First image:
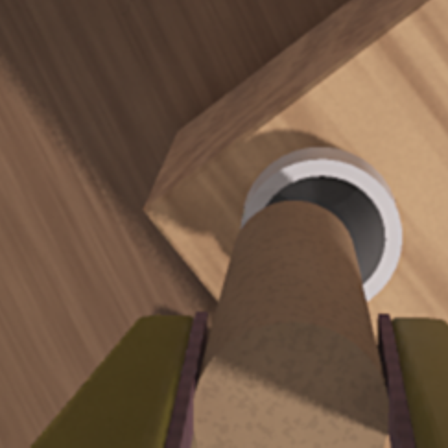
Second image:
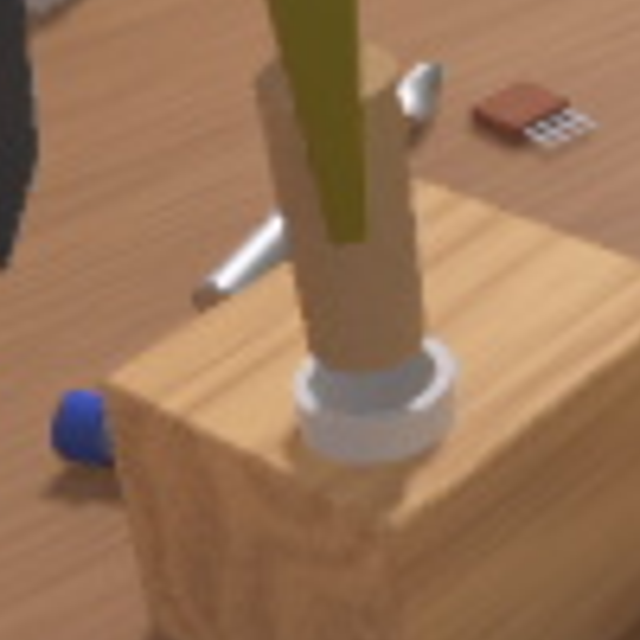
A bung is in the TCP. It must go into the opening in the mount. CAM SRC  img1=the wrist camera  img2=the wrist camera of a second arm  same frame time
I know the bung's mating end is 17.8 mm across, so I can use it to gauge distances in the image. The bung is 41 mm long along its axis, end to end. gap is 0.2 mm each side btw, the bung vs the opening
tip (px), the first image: (293, 260)
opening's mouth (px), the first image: (321, 238)
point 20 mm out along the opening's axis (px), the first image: (324, 294)
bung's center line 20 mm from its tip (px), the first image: (292, 324)
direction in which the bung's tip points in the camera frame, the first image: [-0.01, -0.13, 0.99]
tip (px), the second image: (367, 338)
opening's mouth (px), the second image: (372, 375)
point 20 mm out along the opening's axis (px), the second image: (353, 253)
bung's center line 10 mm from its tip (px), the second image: (357, 276)
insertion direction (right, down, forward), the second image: [0.12, 0.91, 0.41]
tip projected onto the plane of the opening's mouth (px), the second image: (375, 390)
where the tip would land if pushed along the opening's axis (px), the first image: (294, 237)

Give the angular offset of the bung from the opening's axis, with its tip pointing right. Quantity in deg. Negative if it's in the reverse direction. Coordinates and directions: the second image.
0

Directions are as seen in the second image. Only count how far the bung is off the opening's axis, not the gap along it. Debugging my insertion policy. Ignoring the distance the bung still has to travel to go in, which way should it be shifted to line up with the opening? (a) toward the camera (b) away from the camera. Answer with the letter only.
b
